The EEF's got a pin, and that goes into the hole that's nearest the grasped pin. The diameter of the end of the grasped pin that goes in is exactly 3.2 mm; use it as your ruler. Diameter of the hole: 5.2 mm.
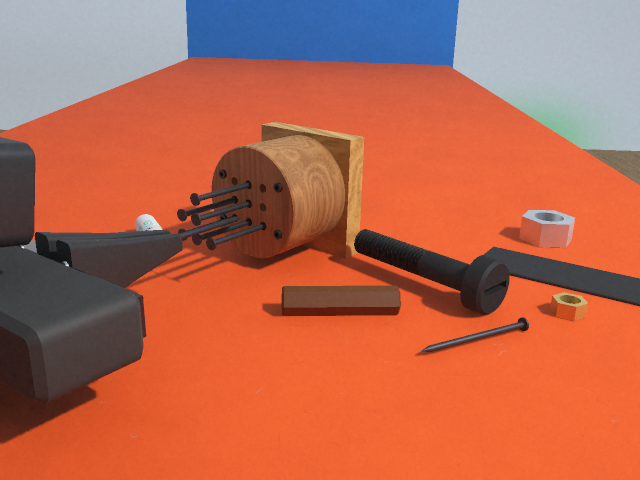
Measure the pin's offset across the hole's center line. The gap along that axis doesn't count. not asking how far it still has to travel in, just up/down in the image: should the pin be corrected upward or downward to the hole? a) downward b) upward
b
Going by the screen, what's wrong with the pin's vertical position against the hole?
It's low
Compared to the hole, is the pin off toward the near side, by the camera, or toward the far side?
Toward the far side, 3.3 mm.
